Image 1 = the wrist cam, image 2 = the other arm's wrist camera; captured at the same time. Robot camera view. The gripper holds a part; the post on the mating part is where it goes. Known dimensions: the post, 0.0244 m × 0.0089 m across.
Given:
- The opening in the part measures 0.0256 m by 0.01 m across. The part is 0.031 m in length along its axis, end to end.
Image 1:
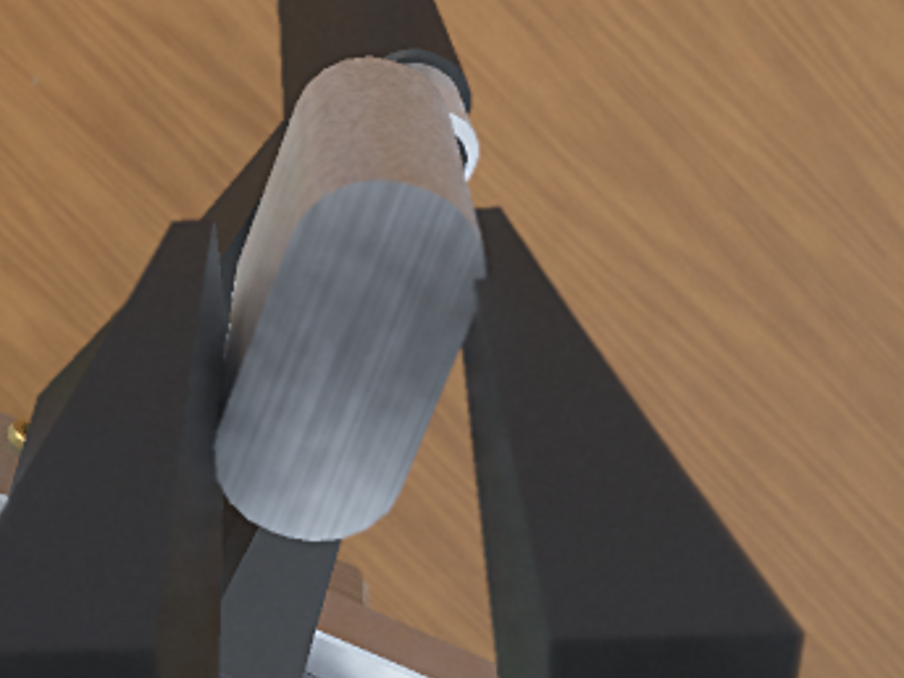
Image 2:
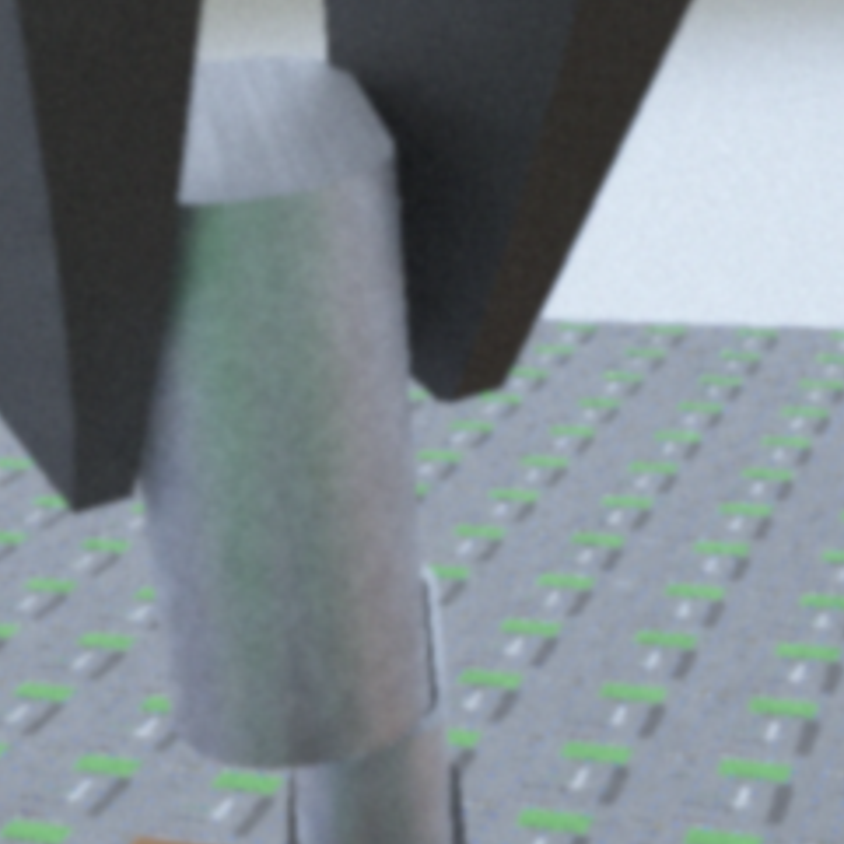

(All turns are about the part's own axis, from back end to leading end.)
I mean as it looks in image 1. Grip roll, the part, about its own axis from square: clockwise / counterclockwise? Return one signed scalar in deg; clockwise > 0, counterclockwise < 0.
22
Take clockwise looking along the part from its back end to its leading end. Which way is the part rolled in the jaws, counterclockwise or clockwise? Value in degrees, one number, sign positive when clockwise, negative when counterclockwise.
22
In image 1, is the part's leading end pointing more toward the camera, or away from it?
Away
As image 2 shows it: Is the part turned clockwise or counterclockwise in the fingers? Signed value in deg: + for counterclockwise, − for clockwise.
-22
